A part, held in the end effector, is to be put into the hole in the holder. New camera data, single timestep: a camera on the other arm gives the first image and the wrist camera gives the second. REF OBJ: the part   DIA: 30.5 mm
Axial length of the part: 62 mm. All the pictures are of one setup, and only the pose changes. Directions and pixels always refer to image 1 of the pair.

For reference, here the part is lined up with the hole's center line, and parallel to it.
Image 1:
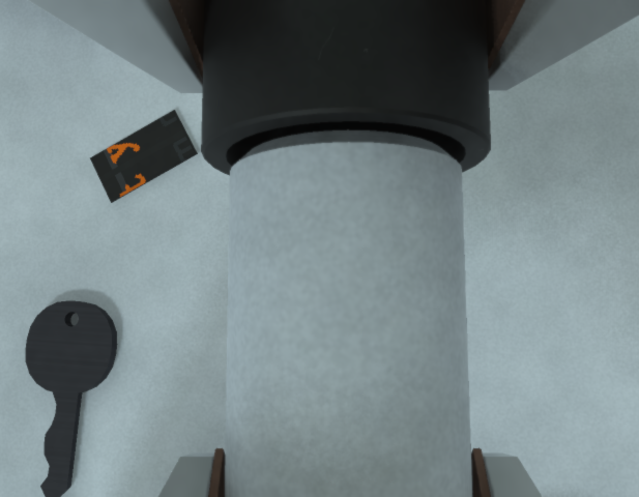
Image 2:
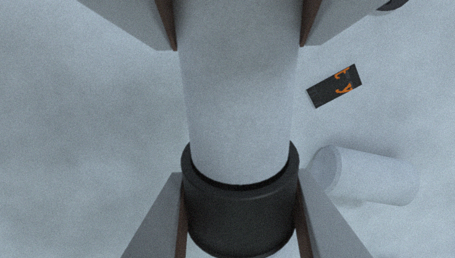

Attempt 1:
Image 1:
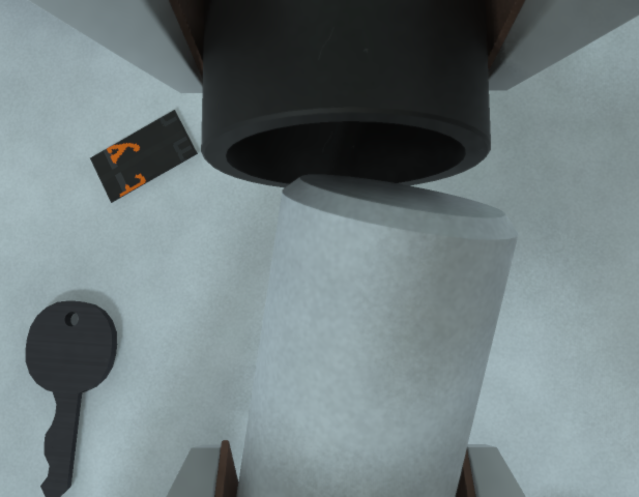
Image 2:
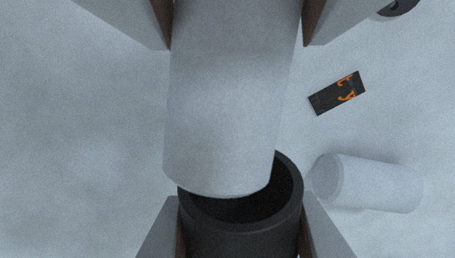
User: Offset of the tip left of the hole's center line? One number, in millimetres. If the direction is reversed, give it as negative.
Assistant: -7.3
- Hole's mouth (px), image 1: x=344, y=160
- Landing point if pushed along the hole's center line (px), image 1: x=400, y=155

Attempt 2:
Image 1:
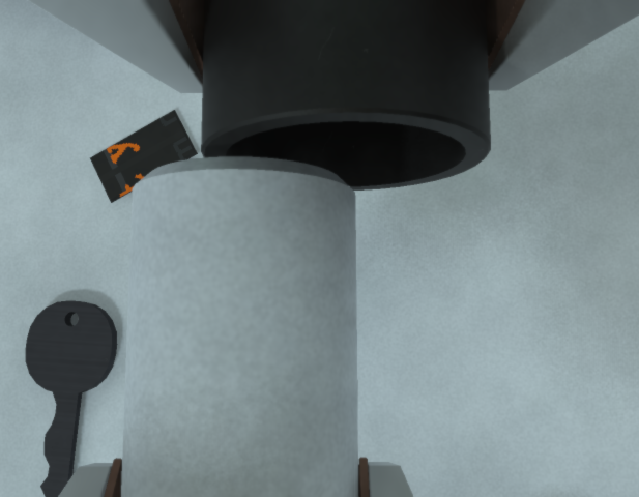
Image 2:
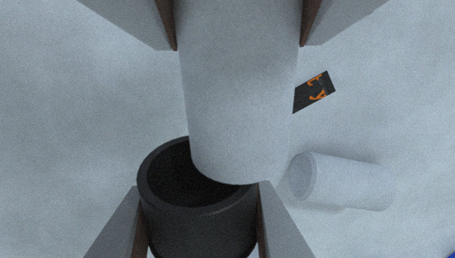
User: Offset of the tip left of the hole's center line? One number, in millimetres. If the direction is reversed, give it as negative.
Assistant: 13.4
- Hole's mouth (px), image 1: x=344, y=160
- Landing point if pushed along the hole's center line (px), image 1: x=246, y=168

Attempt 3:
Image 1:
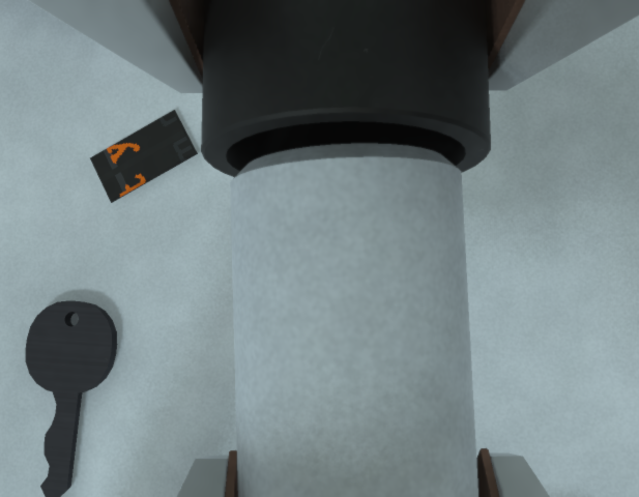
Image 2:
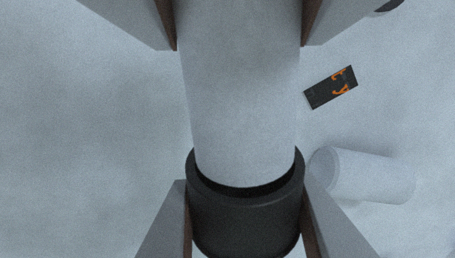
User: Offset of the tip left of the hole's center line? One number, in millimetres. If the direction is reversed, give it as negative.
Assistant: 0.1
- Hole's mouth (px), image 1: x=344, y=160
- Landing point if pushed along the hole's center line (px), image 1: x=344, y=160
